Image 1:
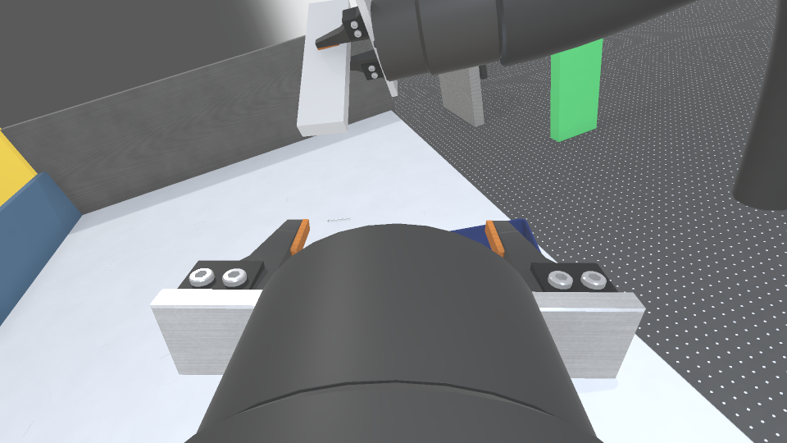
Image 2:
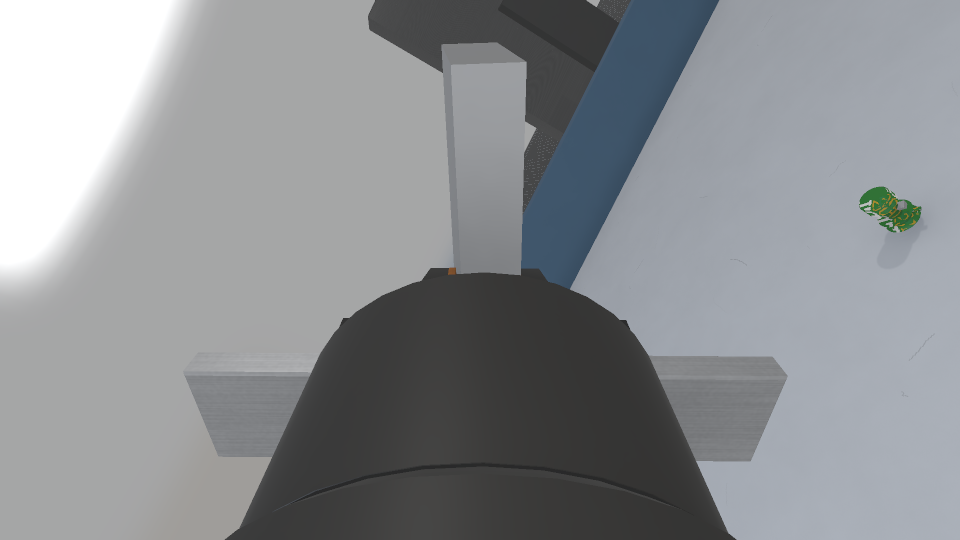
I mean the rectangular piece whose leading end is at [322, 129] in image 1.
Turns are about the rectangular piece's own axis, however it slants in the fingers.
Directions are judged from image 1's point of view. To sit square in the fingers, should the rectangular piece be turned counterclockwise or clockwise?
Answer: Counterclockwise
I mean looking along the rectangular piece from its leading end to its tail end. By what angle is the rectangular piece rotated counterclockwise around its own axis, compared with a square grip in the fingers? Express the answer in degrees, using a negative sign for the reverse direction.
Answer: -7
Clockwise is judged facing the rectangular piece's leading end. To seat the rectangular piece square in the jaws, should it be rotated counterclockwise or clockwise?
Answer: Counterclockwise
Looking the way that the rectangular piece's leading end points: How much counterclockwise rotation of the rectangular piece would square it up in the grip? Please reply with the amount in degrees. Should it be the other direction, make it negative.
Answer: -7
